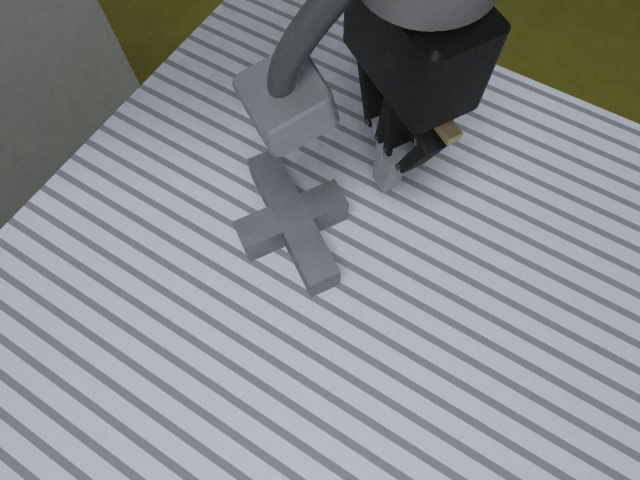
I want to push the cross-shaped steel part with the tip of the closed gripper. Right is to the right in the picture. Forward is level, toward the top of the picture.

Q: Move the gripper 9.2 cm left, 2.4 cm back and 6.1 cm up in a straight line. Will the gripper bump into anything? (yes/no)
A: no
